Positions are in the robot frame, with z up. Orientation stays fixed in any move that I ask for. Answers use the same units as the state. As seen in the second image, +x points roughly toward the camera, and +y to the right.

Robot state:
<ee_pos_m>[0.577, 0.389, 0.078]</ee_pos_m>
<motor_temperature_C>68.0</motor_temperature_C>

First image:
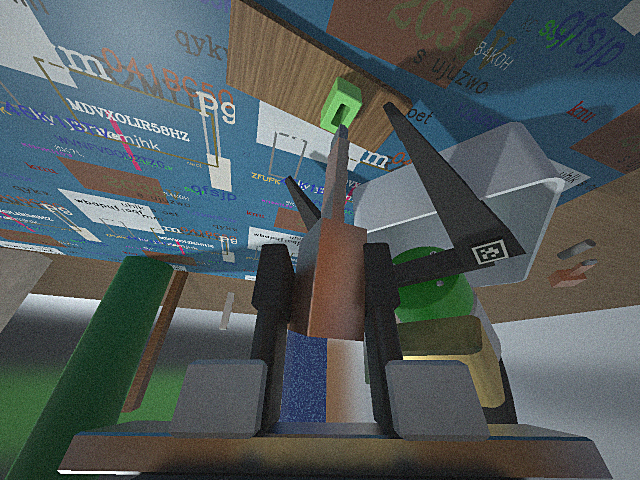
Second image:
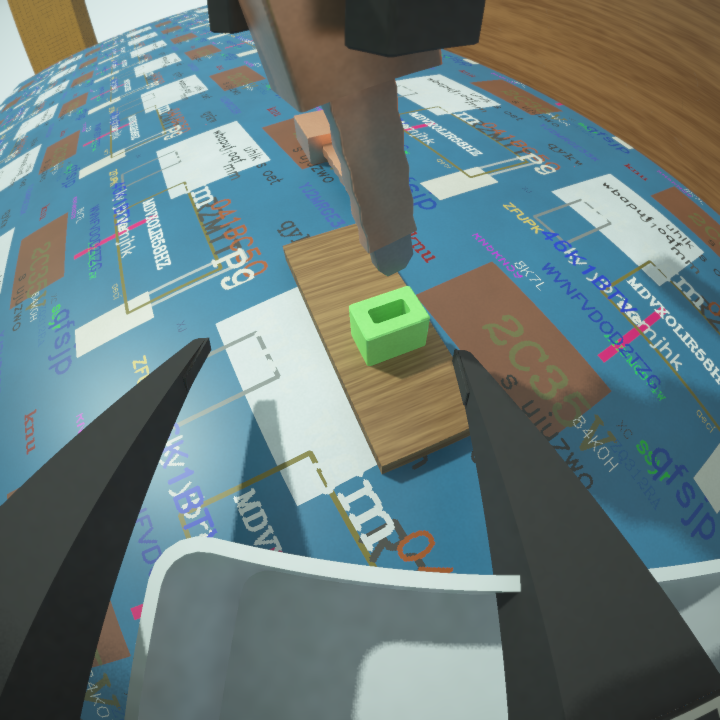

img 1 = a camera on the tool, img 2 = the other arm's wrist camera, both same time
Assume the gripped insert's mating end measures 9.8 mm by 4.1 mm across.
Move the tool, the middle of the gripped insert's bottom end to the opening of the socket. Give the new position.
[0.579, 0.388, 0.064]

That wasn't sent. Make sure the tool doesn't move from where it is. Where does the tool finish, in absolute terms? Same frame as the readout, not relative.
[0.577, 0.389, 0.078]
